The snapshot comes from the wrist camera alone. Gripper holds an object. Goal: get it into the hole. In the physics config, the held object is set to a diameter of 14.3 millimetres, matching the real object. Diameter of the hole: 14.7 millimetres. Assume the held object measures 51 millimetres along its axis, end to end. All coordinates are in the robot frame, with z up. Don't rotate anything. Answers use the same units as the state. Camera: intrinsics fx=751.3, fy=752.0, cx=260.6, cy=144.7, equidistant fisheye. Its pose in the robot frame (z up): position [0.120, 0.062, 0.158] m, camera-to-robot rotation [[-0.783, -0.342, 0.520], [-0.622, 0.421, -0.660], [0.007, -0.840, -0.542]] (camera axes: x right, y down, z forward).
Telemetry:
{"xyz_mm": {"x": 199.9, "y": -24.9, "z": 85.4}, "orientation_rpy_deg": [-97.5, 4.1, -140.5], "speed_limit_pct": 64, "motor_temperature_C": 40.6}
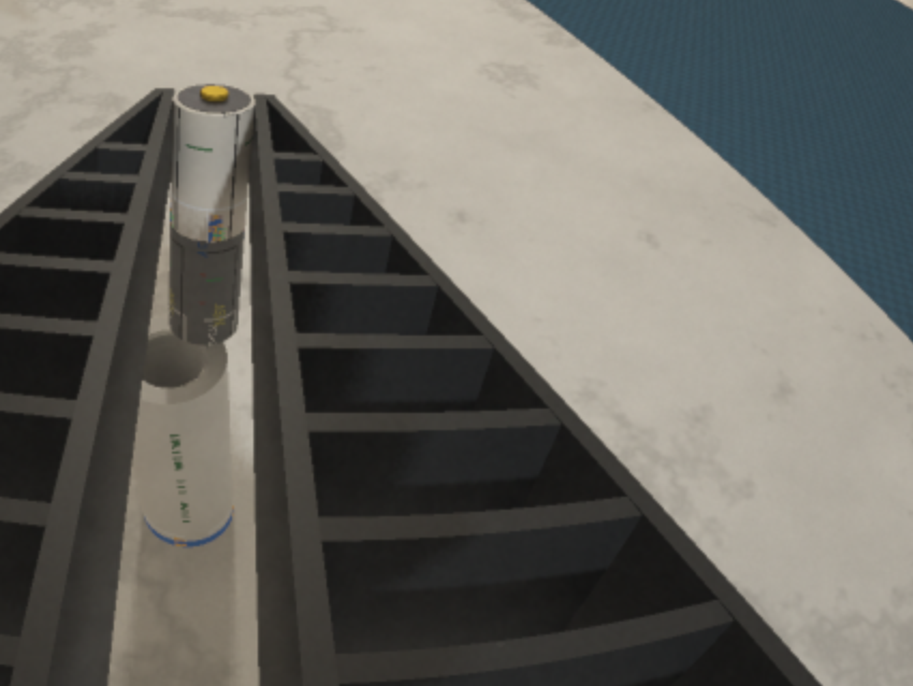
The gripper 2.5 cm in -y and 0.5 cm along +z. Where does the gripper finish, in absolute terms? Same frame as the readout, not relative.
{"x": 199.9, "y": -49.9, "z": 90.4}
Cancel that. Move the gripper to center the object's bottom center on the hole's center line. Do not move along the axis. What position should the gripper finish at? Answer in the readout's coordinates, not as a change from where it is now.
{"x": 201.7, "y": -16.1, "z": 85.4}
